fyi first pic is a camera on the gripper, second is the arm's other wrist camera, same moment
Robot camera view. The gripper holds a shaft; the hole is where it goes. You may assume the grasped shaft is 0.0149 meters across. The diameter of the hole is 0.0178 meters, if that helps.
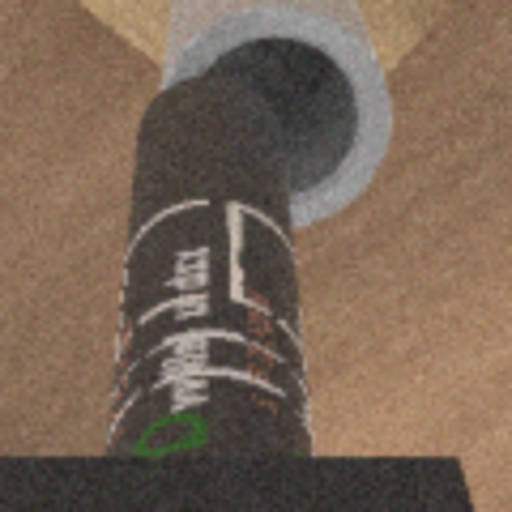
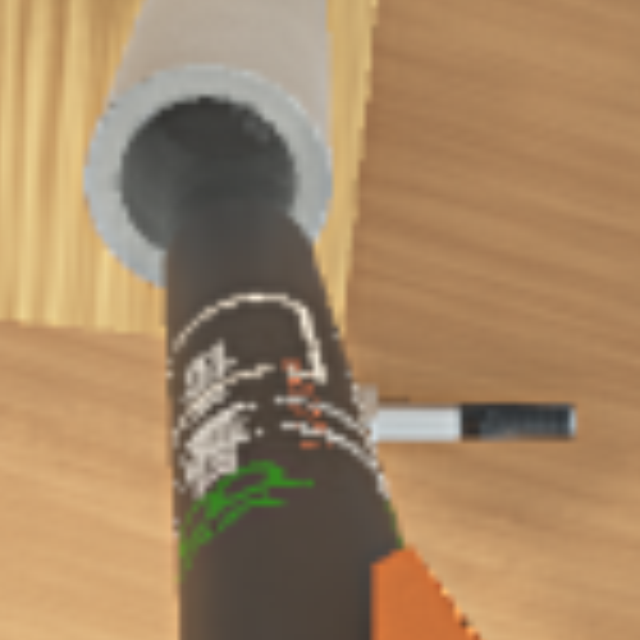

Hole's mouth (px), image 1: [274, 120]
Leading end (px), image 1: [210, 142]
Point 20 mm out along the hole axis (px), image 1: [281, 180]
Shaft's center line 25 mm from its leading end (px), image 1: [210, 259]
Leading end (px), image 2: [239, 272]
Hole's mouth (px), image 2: [207, 185]
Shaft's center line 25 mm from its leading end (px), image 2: [256, 366]
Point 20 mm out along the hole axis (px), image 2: [194, 260]
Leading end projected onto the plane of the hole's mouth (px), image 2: [243, 239]
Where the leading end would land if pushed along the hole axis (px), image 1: [210, 118]
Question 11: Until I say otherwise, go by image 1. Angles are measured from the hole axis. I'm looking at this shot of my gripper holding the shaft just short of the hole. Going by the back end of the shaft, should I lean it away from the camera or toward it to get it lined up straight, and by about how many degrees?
Toward the camera, 7°
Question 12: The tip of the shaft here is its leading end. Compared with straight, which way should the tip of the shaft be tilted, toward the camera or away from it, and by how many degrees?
Away from the camera, 7°
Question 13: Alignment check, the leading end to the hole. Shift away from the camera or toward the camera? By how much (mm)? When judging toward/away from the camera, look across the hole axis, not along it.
1 mm away
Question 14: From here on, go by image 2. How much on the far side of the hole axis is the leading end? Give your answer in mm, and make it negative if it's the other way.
5
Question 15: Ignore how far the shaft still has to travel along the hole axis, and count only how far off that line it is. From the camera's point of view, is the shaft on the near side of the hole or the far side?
The far side.
